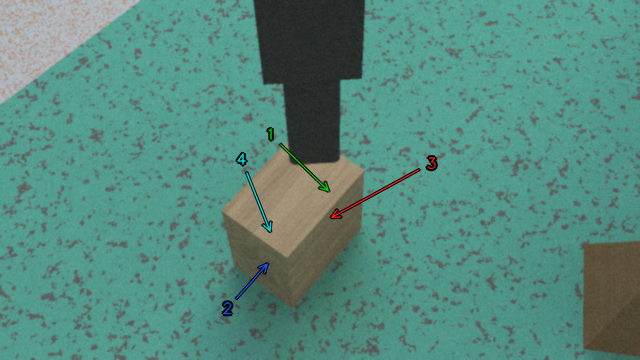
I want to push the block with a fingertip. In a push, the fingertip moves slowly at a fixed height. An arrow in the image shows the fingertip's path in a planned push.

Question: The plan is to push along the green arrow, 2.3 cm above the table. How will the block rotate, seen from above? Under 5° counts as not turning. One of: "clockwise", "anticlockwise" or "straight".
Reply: clockwise
